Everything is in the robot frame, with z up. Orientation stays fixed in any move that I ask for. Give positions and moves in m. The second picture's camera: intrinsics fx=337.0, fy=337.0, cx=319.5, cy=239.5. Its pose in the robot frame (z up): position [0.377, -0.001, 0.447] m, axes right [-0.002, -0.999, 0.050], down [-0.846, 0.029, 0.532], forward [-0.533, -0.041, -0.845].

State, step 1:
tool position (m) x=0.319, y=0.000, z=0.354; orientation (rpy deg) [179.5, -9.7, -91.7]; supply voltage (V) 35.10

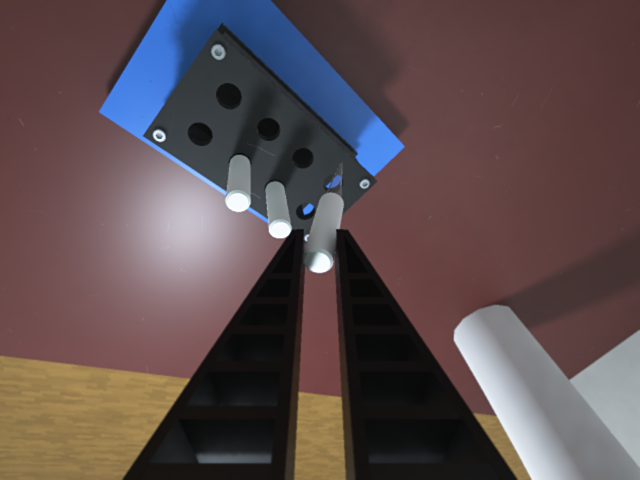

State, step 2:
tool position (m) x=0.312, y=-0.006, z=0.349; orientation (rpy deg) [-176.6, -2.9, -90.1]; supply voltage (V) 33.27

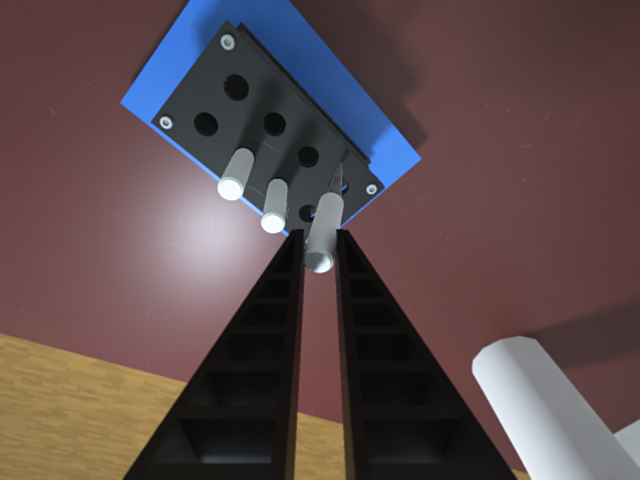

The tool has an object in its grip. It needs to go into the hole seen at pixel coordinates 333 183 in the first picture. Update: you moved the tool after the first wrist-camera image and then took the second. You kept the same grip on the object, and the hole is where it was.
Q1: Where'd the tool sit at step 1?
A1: x=0.319, y=0.000, z=0.354

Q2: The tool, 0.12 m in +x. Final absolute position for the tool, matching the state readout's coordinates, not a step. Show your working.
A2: Now at x=0.312, y=-0.006, z=0.349
Move by x=0.120, y=0.000, z=0.000
x: 0.312 + 0.120 = 0.432
y: -0.006 + 0.000 = -0.006
z: 0.349 + 0.000 = 0.349
Final answer: x=0.432, y=-0.006, z=0.349
